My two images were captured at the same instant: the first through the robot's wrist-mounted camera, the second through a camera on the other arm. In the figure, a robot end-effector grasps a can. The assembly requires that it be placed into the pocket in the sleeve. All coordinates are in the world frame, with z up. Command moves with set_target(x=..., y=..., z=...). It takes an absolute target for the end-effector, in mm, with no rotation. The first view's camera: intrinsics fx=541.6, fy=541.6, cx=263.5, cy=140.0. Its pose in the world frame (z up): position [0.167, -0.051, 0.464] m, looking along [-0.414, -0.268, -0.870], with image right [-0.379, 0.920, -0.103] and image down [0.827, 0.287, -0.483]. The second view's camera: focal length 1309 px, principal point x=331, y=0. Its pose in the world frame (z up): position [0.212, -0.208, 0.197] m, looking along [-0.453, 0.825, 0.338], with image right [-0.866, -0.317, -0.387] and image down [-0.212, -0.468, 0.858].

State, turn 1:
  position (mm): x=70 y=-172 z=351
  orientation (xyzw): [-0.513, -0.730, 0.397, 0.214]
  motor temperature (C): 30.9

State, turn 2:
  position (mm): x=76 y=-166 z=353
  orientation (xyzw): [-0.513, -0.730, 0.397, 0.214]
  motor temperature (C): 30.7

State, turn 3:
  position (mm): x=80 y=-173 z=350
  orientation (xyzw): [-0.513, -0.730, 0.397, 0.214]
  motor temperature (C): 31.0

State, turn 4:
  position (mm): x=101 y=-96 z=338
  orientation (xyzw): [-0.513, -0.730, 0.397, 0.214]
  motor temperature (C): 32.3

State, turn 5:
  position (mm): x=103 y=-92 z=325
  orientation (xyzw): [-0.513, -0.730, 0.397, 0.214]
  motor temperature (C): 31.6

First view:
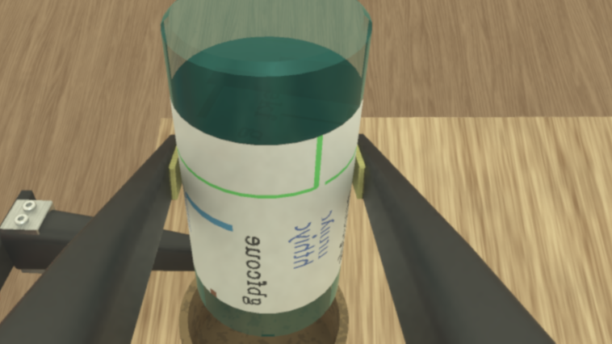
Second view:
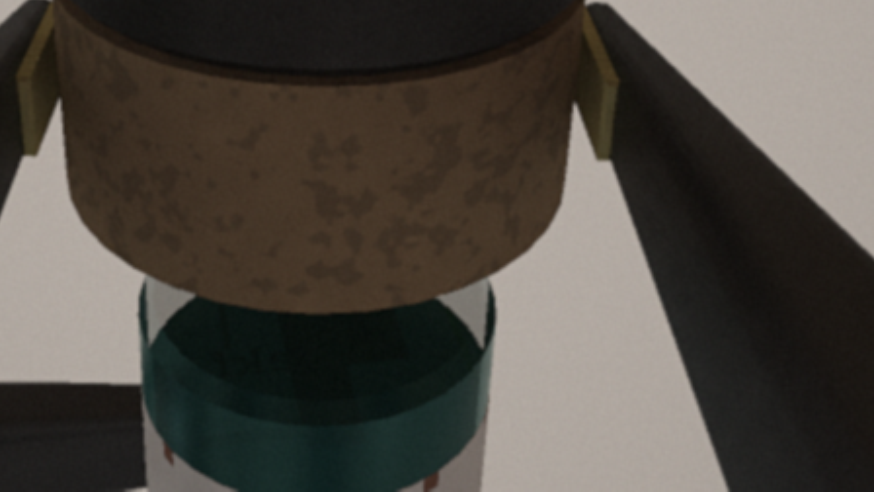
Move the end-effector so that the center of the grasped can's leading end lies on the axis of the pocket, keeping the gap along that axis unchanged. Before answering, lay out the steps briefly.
Now at x=103 y=-92 z=325
Move by x=1 y=-1 z=0
x: 103 + 1 = 104
y: -92 - 1 = -93
z: 325 + 0 = 325
Final answer: set_target(x=104, y=-93, z=325)
